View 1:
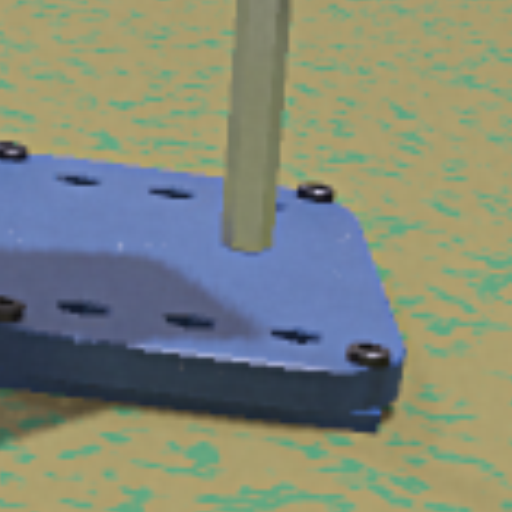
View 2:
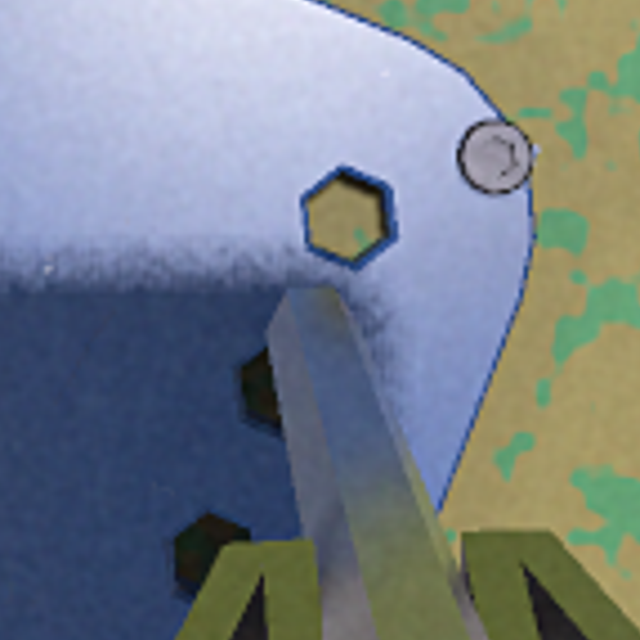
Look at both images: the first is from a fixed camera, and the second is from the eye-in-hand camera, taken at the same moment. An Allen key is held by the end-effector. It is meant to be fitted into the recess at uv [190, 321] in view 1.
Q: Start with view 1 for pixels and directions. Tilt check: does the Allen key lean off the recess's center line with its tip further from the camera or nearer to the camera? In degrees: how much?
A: 3° further
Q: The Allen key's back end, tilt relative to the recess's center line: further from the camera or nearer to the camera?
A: nearer
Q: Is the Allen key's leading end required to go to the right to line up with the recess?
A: no
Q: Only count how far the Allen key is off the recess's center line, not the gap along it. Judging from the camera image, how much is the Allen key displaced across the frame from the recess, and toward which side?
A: 5 mm toward the right
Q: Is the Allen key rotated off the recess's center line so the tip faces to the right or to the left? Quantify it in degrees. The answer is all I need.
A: 4° right
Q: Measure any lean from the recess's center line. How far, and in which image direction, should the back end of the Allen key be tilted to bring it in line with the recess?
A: 4° to the right
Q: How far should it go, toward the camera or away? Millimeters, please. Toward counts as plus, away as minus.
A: +1 mm
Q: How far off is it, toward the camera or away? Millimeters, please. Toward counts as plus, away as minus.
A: -1 mm
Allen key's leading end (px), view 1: (246, 247)
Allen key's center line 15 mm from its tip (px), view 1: (255, 118)
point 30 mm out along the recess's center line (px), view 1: (225, 63)
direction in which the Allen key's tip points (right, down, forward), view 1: [-0.08, 0.88, 0.46]
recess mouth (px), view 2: (282, 387)
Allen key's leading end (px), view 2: (312, 328)
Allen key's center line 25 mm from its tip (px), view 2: (337, 413)
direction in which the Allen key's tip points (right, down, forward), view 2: [0.01, 0.05, 1.00]
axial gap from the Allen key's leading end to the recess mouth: 9 mm
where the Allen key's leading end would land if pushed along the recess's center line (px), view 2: (306, 314)
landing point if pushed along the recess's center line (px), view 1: (235, 326)
